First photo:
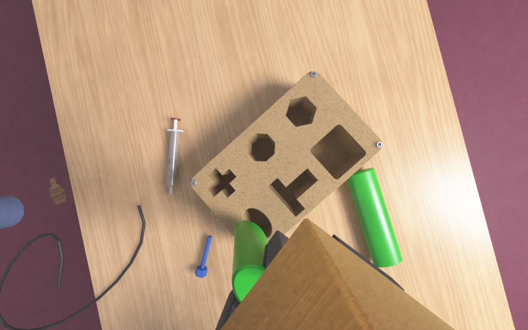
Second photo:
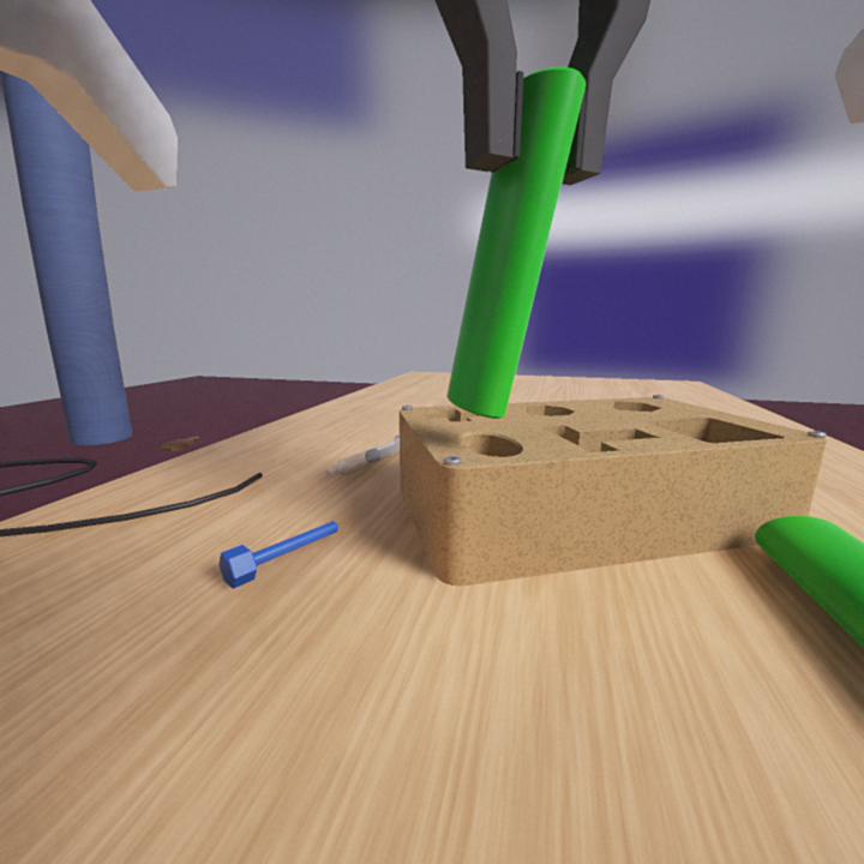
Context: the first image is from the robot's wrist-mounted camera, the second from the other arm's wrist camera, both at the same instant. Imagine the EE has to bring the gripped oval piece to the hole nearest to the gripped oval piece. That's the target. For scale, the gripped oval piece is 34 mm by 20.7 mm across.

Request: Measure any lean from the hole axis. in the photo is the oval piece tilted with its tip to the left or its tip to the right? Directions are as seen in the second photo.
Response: left
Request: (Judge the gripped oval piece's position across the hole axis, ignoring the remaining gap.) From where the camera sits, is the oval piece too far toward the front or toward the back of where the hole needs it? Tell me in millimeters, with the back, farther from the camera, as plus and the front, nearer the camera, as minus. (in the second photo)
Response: -3 mm
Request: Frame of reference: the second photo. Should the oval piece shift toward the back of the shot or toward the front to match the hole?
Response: Toward the back
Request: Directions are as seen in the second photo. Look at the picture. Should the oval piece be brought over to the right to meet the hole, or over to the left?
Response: right
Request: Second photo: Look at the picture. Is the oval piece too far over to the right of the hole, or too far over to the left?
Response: left
